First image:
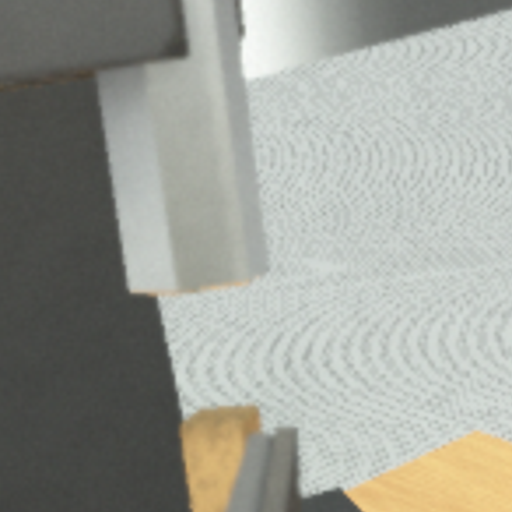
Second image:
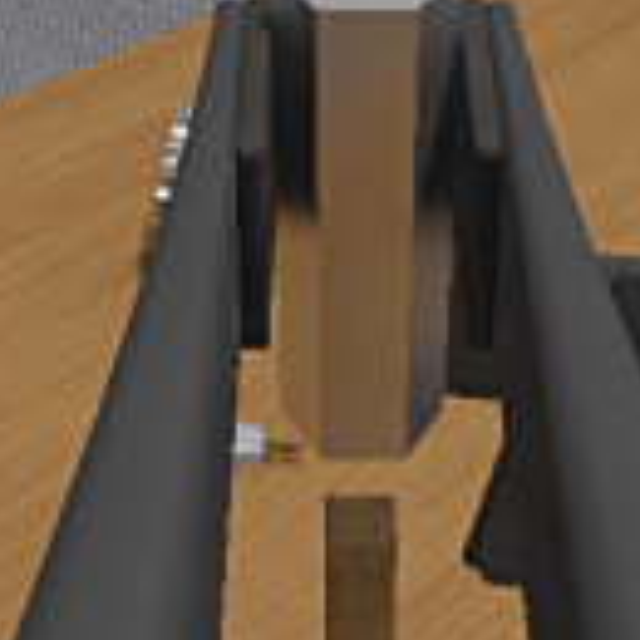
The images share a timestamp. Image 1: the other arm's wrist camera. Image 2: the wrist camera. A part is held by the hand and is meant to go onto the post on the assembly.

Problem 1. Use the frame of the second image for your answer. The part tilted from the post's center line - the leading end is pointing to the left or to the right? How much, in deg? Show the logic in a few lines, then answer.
Leading end at (361, 410)
30 mm back along its center line: (365, 110)
If it were straight, that would be at (365, 110)
The difference has a component of 0.0 px to the right
At about 13.46 px/mm, that's 0.0 / 13.46 = 0.0 mm
Its tail end leans asin(0.0 / 30) = 0° that way
So: 0 deg
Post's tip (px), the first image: (219, 413)
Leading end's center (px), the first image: (201, 283)
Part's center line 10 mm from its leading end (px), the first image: (185, 176)
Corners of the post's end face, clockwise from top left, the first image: (177, 423), (198, 407), (259, 403), (241, 419)
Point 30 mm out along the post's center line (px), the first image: (174, 96)
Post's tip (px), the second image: (360, 518)
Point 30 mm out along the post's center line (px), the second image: (363, 245)
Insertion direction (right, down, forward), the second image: [0.00, 0.86, 0.51]
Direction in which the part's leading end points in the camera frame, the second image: [0.00, 0.86, 0.51]
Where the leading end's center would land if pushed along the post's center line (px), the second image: (360, 518)
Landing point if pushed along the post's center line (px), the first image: (219, 413)
